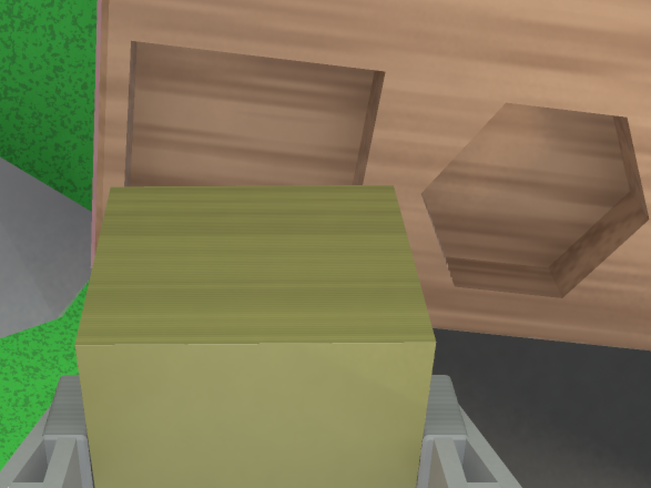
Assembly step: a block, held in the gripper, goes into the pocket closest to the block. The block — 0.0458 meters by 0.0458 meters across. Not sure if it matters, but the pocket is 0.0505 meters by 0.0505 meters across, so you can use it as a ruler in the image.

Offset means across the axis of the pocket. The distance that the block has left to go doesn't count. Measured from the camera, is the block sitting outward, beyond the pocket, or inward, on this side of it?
Outward
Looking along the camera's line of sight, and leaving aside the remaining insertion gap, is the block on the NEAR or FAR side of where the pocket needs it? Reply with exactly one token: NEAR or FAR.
FAR
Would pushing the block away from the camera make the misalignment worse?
Yes
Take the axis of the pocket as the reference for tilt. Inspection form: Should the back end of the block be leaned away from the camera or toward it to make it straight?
The back end should be leaned 1.8° toward the camera.
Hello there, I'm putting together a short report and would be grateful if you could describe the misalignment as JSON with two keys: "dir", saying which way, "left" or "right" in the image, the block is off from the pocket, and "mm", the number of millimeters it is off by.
{"dir": "right", "mm": 2.1}
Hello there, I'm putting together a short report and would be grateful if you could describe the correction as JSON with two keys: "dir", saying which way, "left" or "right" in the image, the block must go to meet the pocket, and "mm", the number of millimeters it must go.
{"dir": "left", "mm": 2.1}
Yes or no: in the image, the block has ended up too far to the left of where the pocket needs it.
No
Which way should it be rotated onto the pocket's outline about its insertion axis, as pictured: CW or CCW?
CW
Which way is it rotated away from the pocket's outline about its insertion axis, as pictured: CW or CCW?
CCW
